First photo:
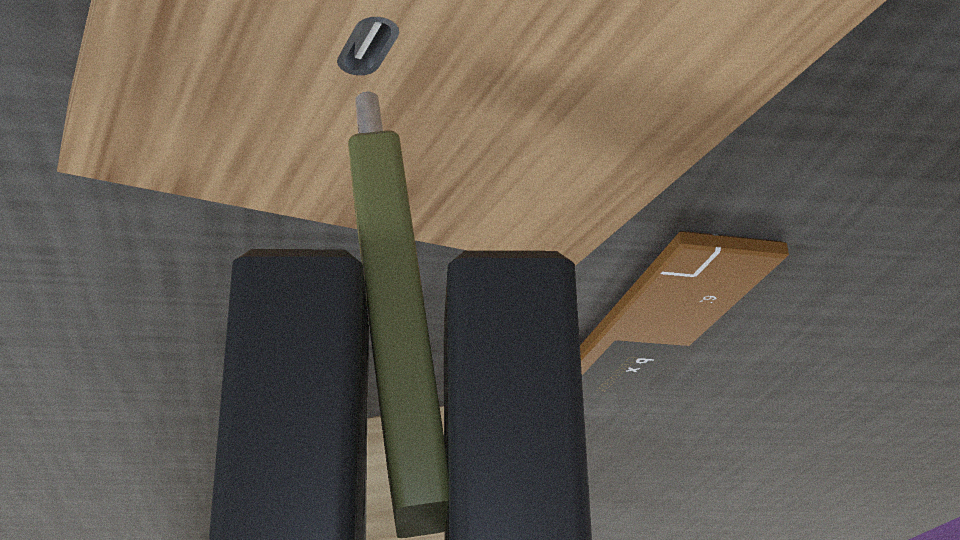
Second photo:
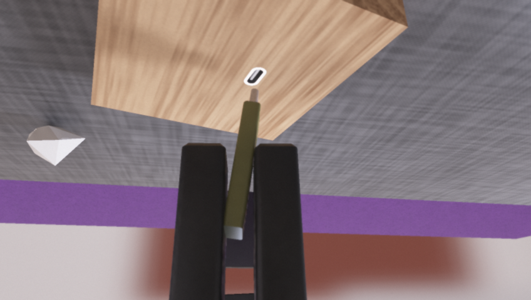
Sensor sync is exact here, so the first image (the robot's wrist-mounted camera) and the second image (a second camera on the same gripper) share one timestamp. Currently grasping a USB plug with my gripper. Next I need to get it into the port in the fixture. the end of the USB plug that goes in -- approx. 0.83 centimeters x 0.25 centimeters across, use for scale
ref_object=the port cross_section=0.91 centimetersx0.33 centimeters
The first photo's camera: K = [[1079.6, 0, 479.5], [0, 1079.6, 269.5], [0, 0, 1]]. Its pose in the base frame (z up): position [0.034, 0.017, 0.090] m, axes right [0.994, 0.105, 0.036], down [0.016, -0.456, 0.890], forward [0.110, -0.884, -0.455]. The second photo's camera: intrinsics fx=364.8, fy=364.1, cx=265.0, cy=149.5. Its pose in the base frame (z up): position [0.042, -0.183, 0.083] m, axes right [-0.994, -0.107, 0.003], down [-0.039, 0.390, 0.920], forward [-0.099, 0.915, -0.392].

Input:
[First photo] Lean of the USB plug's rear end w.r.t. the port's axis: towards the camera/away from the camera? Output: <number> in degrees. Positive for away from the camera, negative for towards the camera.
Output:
2.4

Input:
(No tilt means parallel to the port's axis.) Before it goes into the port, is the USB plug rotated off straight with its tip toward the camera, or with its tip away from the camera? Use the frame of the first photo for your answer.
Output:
It's rotated with its tip toward the camera.

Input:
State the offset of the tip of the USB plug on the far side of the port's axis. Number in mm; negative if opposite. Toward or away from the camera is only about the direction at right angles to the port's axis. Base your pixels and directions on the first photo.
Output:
1.1

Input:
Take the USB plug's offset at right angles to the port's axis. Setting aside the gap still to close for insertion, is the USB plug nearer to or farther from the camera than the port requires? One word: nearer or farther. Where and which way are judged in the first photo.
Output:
farther

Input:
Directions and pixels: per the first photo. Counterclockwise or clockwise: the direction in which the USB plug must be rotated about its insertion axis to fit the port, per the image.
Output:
clockwise

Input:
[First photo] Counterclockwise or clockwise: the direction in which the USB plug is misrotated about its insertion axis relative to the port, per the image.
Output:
counterclockwise
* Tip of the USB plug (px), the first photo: (367, 111)
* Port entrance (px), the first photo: (367, 46)
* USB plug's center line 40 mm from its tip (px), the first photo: (415, 467)
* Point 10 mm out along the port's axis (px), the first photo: (366, 120)
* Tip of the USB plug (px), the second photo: (254, 95)
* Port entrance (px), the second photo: (254, 76)
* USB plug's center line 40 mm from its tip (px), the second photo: (235, 214)
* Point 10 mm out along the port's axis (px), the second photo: (254, 102)
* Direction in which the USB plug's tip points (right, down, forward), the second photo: [0.12, -0.89, 0.44]
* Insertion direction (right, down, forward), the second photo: [0.00, -0.92, 0.39]
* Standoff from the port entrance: 8.0 mm
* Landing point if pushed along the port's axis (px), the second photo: (254, 74)
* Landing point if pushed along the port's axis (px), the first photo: (368, 53)
